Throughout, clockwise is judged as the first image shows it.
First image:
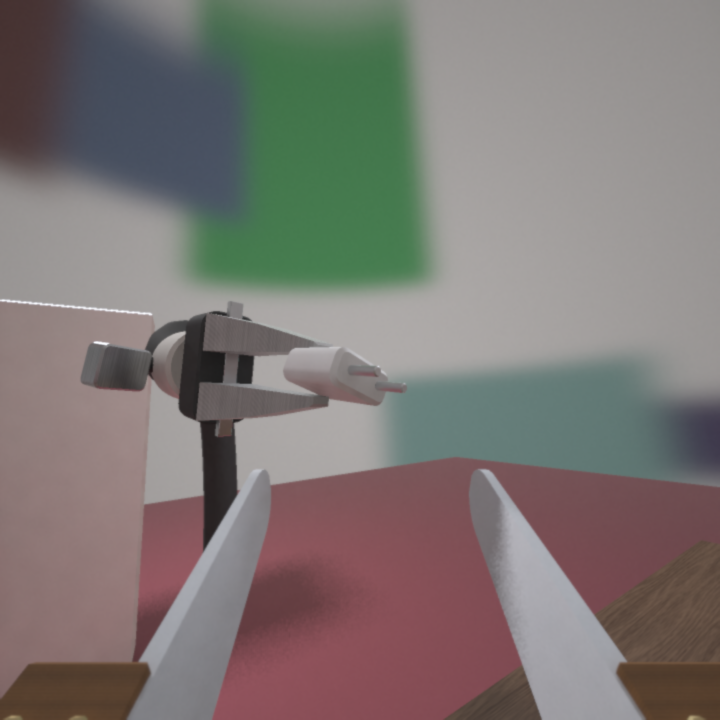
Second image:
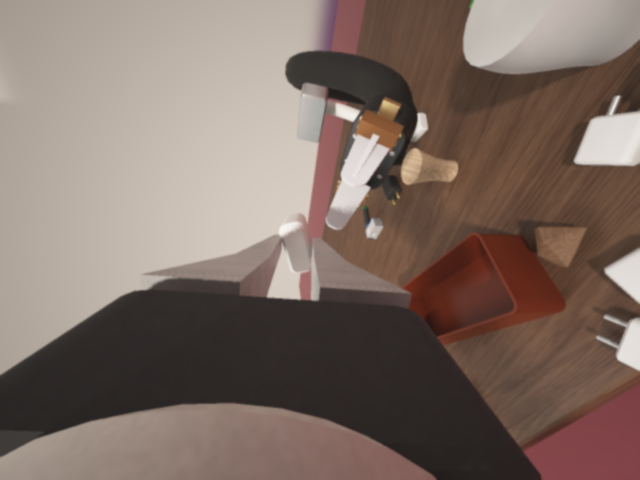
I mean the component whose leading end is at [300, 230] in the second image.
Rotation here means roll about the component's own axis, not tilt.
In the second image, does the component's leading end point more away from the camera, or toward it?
away
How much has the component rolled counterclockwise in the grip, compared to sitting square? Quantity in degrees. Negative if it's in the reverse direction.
-18.5
